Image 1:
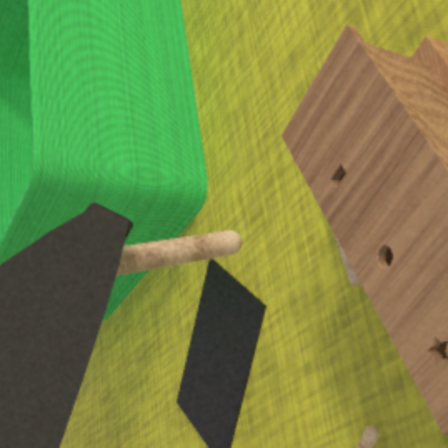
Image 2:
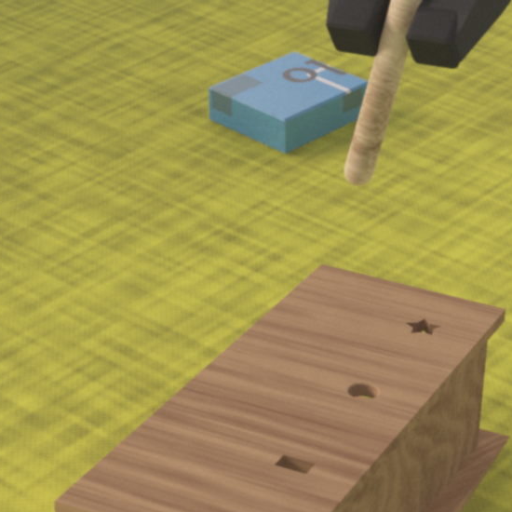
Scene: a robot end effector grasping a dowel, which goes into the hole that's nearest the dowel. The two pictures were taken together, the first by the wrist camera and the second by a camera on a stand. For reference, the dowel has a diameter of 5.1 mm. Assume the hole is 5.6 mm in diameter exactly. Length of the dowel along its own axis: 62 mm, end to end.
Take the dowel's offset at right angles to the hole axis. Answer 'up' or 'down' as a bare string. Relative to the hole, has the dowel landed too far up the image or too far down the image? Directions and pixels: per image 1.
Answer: up
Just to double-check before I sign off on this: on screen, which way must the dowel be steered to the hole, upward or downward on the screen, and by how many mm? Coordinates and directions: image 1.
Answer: Downward, 3.5 mm
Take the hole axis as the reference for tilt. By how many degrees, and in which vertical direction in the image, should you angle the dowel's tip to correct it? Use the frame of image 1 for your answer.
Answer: 9° down
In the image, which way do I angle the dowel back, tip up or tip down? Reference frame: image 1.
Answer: Tip down
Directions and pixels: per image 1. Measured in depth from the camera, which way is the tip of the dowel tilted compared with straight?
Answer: Toward the camera
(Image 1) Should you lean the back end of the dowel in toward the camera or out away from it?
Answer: toward
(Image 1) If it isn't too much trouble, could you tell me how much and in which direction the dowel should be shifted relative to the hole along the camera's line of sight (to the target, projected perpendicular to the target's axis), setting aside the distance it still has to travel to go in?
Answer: 1.2 mm away from the camera
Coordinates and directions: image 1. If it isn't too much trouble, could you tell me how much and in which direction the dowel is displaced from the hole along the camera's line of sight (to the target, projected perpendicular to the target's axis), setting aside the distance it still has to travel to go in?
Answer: 1.2 mm toward the camera
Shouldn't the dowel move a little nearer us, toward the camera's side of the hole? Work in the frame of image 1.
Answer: No
